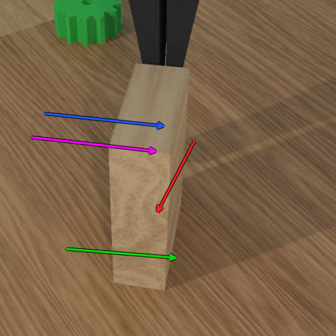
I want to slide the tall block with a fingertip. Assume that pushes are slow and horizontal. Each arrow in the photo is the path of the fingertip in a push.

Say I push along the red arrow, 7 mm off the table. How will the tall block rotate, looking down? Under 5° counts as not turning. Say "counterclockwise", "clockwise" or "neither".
neither
